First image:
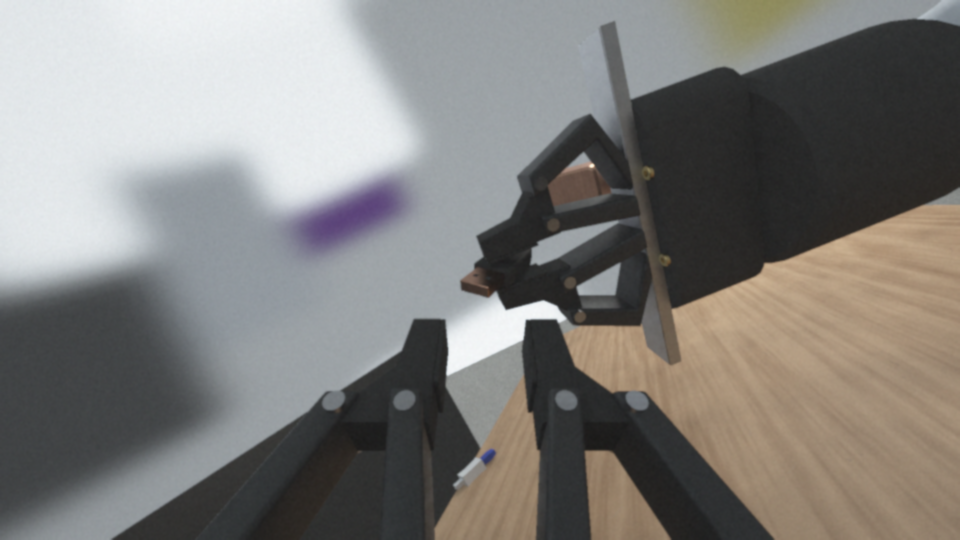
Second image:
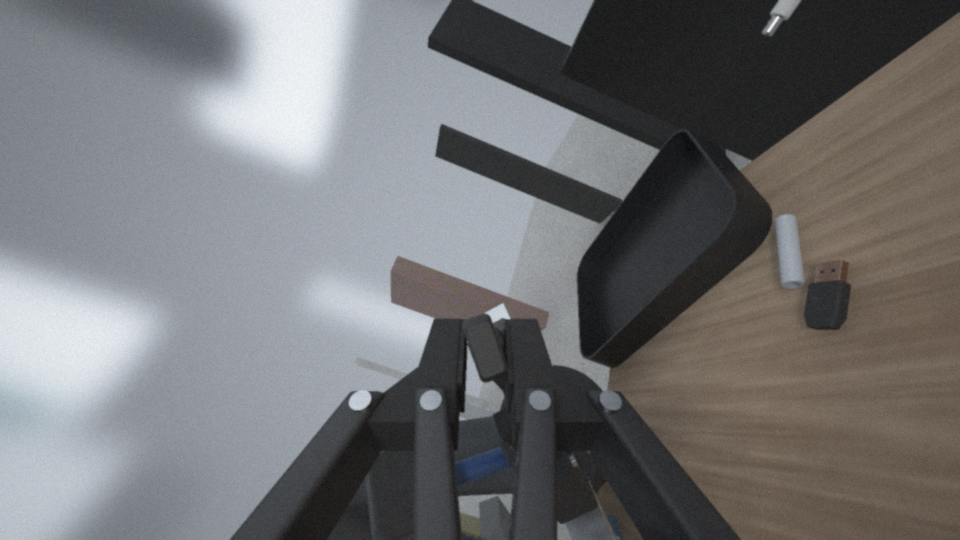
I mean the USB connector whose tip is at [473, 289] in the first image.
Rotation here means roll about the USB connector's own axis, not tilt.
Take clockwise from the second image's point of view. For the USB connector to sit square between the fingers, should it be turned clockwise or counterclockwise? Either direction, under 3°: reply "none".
Clockwise
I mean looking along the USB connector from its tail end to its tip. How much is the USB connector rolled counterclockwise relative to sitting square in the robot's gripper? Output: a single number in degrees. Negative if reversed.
19
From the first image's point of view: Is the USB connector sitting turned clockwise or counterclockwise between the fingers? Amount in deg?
19° clockwise
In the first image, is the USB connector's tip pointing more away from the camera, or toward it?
Toward
